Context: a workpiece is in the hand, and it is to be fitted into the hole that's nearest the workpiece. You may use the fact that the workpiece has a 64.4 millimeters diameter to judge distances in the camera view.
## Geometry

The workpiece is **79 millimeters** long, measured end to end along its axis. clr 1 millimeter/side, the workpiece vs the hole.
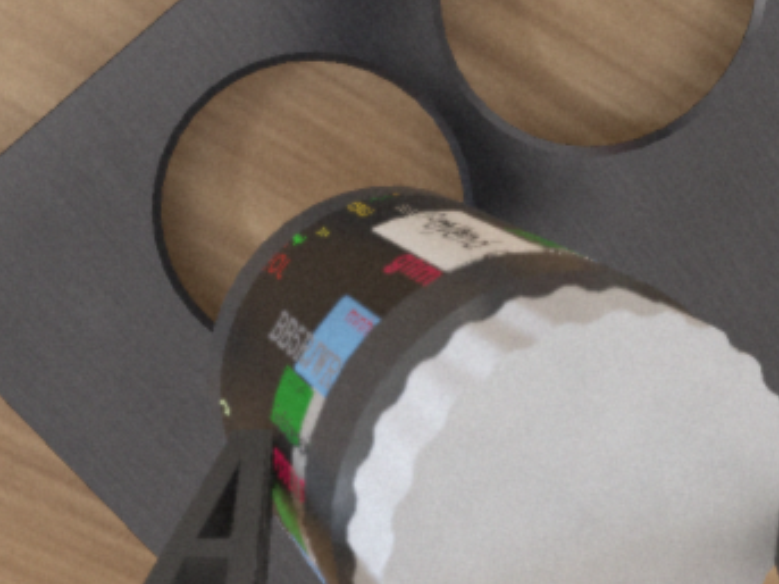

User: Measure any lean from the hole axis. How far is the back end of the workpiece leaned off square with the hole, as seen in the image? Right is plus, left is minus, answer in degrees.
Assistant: 19°
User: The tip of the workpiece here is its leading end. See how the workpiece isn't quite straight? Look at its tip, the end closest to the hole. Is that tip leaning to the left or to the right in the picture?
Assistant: Left
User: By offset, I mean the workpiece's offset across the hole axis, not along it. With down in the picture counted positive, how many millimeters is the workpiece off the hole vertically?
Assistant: 14.2 mm
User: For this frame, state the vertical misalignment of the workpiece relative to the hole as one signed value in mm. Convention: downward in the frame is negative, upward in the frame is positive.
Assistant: -14.2 mm
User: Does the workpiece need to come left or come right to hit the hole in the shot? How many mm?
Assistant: Left, 11.0 mm
